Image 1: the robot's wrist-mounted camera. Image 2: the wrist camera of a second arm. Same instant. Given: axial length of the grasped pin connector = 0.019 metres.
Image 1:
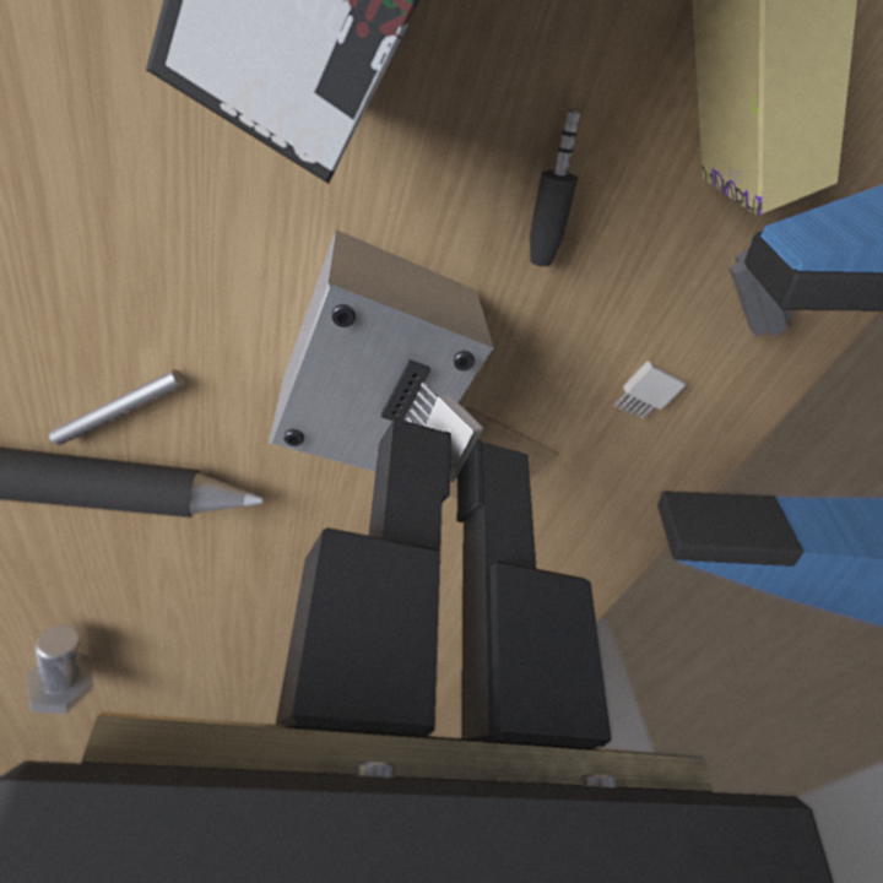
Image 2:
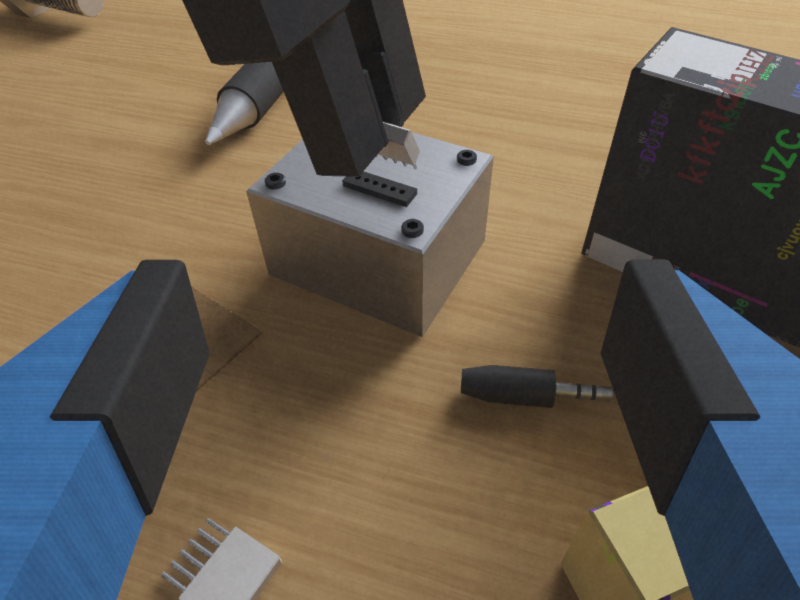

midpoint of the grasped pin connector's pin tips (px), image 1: (413, 406)
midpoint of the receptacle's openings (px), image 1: (405, 395)
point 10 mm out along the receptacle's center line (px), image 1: (406, 420)
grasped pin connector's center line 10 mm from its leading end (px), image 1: (439, 432)
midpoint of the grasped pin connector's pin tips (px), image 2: (390, 159)
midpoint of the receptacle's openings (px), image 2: (379, 184)
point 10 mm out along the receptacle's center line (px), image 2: (377, 150)
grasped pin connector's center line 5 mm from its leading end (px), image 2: (386, 151)
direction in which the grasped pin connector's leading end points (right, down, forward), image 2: [0.19, 0.14, 0.97]
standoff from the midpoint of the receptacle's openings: 9 mm
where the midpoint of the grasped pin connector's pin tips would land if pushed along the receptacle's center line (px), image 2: (392, 189)
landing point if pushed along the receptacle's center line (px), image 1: (411, 384)

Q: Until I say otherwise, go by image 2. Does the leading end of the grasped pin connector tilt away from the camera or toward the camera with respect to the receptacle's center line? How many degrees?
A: 32 deg away

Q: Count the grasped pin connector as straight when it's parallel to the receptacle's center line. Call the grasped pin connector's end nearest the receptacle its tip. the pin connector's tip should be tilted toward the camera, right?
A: yes

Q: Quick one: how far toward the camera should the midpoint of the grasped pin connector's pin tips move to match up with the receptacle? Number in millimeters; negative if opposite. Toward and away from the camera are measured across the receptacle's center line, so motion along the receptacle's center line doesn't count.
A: -2

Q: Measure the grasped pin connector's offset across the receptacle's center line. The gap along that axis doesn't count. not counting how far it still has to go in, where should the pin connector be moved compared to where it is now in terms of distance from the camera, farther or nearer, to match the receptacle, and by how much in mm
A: farther, 2 mm

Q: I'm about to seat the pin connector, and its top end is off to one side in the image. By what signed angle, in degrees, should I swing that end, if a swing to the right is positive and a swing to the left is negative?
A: 12°

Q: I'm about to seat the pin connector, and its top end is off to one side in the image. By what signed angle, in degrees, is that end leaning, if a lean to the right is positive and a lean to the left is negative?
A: -12°

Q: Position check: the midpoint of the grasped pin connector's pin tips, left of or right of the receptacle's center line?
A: right

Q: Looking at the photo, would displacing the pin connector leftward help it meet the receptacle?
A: Yes

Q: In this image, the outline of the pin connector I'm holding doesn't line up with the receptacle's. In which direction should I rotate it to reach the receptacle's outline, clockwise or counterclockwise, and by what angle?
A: Clockwise, 3°.

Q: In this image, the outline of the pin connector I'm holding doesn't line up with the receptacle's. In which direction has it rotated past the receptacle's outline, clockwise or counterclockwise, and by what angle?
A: Counterclockwise, 3°.

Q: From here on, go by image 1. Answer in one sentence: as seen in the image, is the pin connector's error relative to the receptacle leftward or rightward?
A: Its error is rightward.

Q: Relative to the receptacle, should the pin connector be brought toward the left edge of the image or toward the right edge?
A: It should be brought toward the left edge.

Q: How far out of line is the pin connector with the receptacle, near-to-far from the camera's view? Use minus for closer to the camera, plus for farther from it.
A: -3 mm

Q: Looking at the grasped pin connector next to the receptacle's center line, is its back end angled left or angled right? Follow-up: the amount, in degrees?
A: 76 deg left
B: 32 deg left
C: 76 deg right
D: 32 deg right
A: D

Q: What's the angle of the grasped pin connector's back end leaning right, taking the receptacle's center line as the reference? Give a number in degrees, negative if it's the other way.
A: 32
